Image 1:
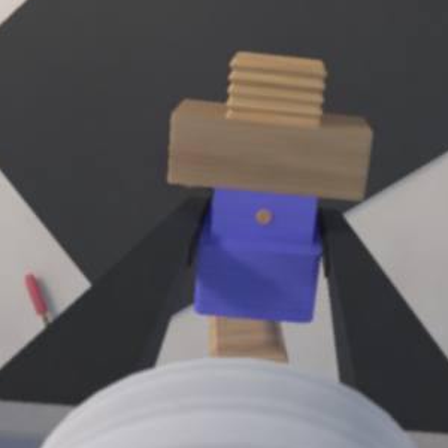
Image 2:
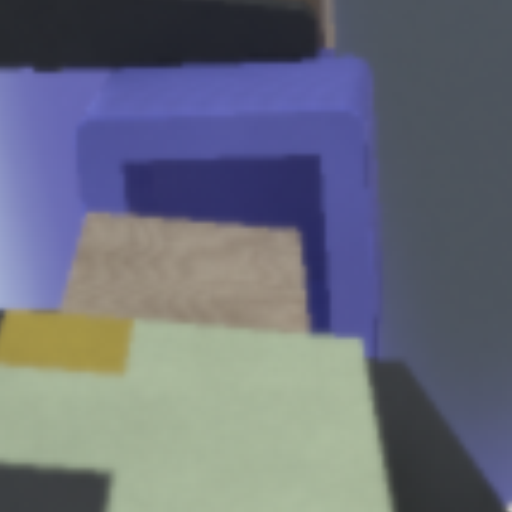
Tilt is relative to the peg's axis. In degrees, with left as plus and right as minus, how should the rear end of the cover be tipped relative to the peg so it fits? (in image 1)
+3°
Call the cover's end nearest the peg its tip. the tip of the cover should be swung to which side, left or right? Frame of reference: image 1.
right
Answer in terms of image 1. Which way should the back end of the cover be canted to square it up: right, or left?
It should be canted left.
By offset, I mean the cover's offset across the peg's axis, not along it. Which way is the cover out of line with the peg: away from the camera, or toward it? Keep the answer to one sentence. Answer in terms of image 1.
It is out of line away from the camera.
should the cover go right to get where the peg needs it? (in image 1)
no
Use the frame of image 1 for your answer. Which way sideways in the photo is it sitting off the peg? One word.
right
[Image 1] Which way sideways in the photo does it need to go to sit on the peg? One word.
left
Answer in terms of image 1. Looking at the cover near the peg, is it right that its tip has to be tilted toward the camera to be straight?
No
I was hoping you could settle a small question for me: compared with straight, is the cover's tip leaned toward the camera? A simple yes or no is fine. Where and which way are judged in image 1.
Yes
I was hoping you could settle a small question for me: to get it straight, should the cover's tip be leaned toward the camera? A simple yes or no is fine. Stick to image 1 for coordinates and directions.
No
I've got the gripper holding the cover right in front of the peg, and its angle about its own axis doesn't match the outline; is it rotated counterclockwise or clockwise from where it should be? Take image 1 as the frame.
It's rotated 10° clockwise from where it should be.
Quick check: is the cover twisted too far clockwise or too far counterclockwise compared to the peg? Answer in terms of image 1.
clockwise
